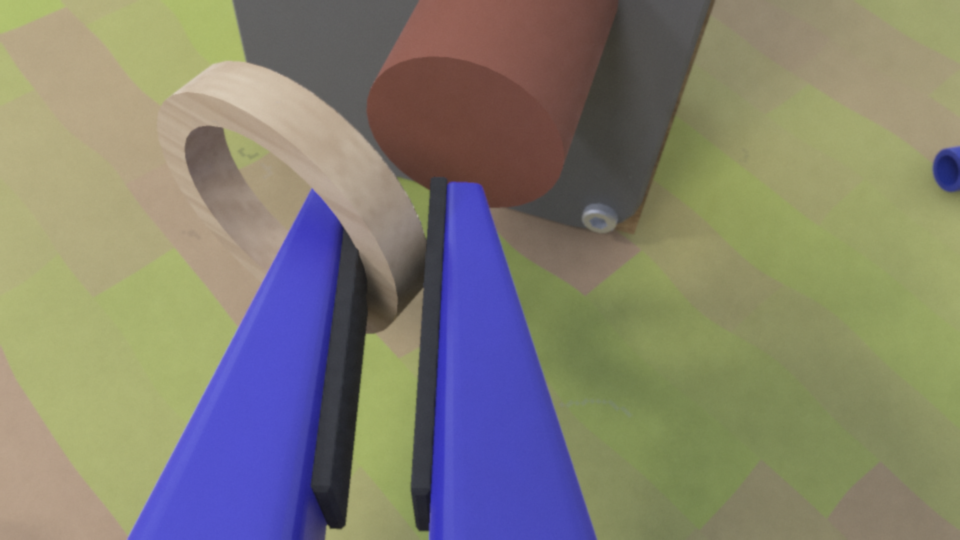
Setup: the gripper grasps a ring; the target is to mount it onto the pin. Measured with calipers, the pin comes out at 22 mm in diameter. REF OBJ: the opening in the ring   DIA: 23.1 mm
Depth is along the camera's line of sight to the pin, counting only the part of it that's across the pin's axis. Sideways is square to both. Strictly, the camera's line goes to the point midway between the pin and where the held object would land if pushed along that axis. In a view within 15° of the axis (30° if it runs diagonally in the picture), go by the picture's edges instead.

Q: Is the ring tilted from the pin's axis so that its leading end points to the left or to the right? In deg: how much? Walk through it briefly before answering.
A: Leading end at [310, 189]
10 mm back along its center line: [240, 254]
If it were straight, that would be at [267, 267]
The difference has a component of 29.9 px to the left
At about 10.8 px/mm, that's 29.9 / 10.8 = 2.8 mm
Its back end leans asin(2.8 / 10) = 16° that way, so its leading end points to the right
Final answer: Right, 16°
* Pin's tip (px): [463, 138]
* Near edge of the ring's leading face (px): [335, 108]
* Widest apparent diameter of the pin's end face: 208 px
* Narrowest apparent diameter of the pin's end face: 135 px
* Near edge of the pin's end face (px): [502, 74]
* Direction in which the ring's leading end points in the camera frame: [0.56, -0.66, 0.50]
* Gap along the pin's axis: 11.6 mm
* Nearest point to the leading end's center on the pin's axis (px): [426, 221]
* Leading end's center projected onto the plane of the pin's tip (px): [354, 110]
